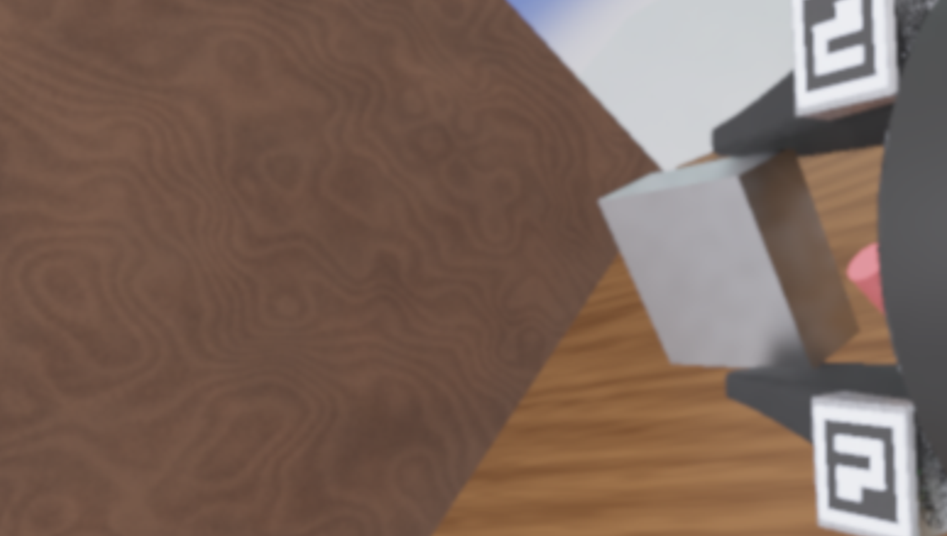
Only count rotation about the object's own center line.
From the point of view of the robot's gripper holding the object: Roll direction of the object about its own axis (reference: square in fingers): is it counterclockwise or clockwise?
counterclockwise
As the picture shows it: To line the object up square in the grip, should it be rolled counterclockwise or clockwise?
clockwise
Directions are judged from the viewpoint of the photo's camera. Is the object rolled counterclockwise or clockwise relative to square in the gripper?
counterclockwise
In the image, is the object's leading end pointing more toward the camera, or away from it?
away
